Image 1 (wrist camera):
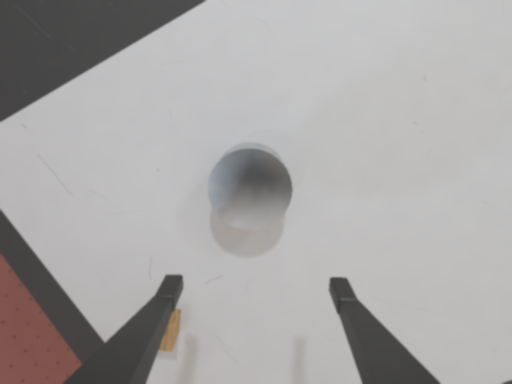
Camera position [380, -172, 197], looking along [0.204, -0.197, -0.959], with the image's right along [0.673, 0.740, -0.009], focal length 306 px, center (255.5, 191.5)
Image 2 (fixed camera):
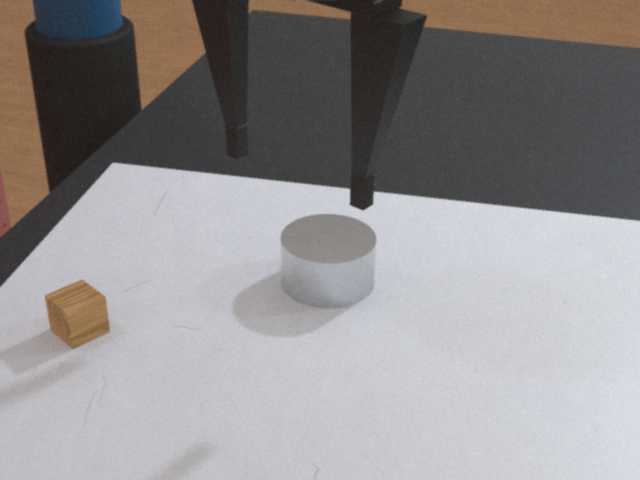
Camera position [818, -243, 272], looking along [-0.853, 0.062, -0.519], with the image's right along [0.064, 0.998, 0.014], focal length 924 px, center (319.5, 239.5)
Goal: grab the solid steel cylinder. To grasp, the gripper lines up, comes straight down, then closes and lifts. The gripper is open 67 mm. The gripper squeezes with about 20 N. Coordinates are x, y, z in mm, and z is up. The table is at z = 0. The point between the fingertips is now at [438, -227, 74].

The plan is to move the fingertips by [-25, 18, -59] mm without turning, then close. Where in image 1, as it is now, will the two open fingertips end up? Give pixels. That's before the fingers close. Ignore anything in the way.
[196, 184] and [305, 186]

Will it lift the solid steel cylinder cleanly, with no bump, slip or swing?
Yes.
